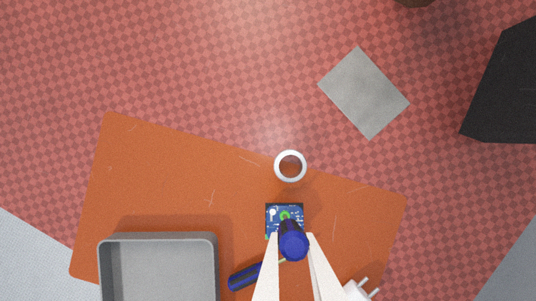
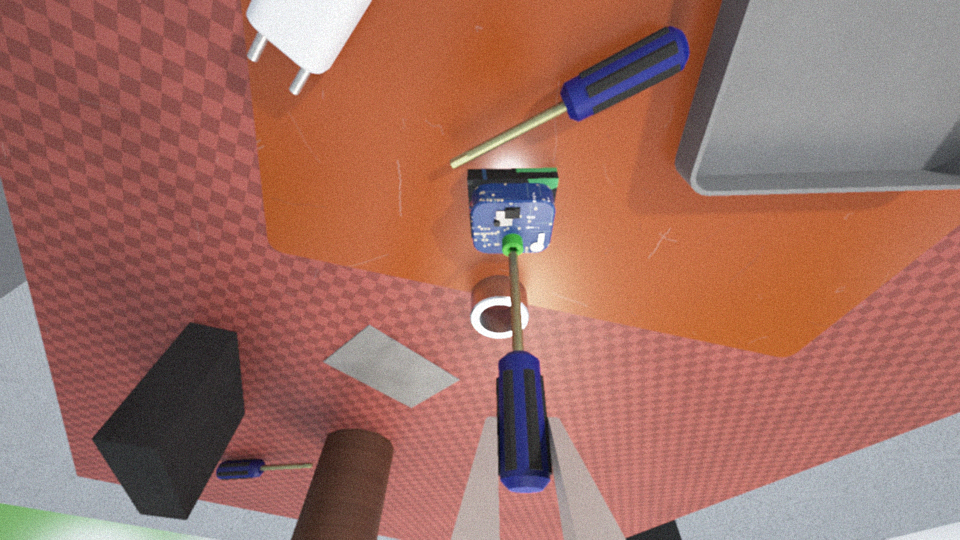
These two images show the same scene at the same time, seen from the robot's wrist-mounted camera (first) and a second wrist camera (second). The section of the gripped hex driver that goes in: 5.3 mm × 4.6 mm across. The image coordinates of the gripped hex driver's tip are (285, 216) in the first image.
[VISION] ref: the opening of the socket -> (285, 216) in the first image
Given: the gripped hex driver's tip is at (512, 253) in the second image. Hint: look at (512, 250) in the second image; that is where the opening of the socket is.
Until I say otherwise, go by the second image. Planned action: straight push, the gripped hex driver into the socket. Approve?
Yes. It's lined up and straight, so slide it straight in.
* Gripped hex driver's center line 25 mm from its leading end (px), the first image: (286, 220)
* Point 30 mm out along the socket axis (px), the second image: (515, 295)
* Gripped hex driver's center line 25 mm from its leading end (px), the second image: (514, 290)
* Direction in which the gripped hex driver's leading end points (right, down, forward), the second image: [0.01, -0.78, 0.63]
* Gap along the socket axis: 0.23 cm
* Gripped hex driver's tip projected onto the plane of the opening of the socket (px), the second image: (512, 250)
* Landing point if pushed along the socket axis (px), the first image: (285, 216)
